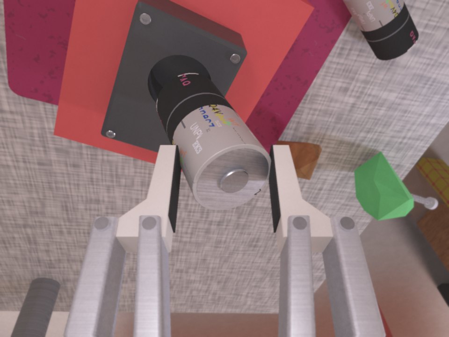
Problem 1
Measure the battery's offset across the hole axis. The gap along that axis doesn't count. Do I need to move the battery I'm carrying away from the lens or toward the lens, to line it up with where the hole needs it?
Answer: I need to move it toward the lens.
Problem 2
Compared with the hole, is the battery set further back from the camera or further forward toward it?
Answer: Further back
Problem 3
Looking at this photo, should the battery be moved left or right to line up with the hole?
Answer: It should be moved left.
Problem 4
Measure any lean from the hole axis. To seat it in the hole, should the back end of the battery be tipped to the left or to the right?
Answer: left
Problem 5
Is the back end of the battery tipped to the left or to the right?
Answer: right
